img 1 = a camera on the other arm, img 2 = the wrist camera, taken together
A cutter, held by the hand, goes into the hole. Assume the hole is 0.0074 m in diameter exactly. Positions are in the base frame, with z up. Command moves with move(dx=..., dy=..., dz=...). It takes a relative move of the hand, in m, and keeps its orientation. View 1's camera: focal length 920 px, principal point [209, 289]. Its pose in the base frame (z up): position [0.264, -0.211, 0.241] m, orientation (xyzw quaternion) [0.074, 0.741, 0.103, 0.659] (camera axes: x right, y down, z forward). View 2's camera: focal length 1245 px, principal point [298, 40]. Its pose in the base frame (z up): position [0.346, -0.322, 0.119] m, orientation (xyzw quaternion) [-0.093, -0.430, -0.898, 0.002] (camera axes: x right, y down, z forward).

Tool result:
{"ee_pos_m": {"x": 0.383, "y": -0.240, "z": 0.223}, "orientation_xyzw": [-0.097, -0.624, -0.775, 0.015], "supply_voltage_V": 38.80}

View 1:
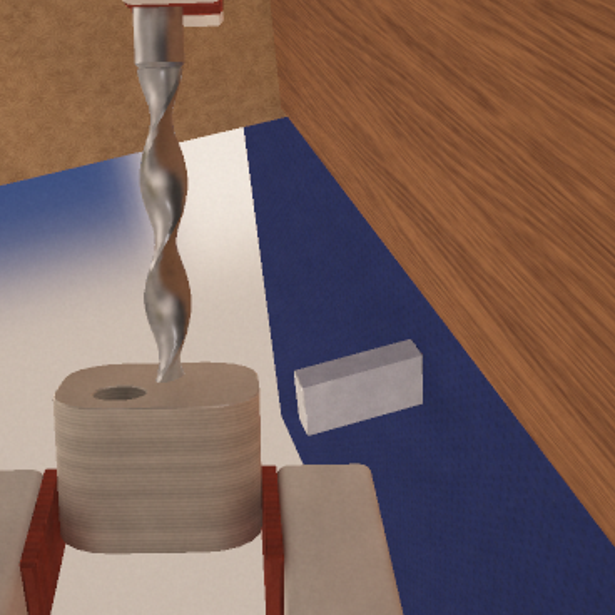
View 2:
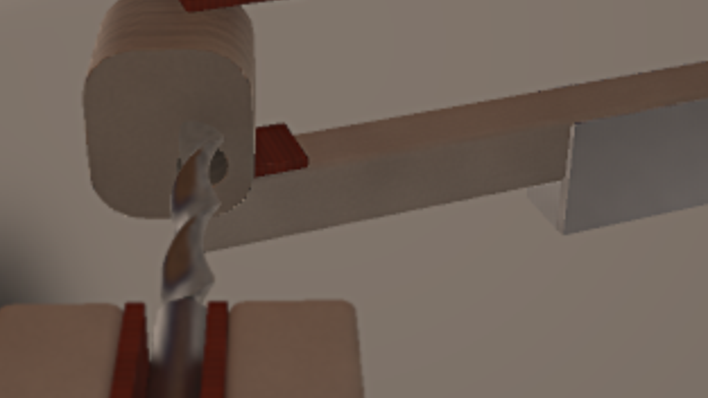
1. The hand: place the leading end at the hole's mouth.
move(dx=0.002, dy=0.000, dz=0.007)
